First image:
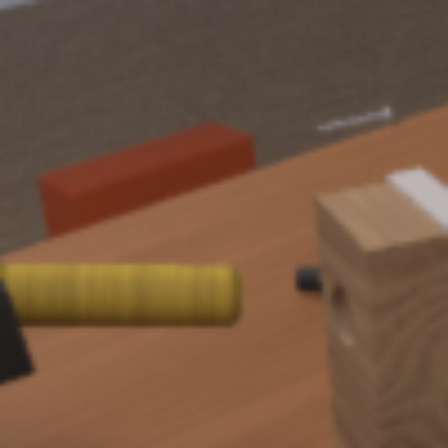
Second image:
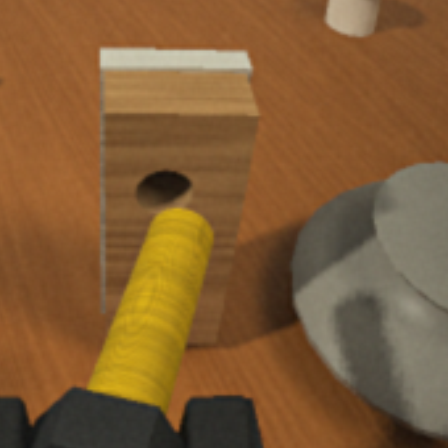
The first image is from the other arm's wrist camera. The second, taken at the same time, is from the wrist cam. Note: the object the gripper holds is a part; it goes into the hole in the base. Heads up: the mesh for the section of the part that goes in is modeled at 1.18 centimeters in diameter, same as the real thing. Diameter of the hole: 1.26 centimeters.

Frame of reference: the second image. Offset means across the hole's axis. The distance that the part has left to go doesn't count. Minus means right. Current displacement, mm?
-2.9 mm

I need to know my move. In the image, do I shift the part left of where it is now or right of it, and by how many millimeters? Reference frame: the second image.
Left of it, 2.9 mm

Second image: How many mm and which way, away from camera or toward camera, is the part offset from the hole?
8.9 mm toward the camera.

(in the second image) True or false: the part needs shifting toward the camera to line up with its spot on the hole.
False

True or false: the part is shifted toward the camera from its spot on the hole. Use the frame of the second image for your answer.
True

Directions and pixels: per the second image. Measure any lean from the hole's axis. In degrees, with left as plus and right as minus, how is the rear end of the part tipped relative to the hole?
+15°

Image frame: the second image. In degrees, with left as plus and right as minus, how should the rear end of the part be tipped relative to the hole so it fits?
-15°

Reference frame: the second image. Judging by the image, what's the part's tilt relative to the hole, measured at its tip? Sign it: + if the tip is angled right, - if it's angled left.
15°

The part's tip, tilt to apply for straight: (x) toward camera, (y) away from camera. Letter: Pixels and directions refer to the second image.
x

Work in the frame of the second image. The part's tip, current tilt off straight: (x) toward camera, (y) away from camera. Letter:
y

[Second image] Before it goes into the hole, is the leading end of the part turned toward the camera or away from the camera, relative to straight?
away
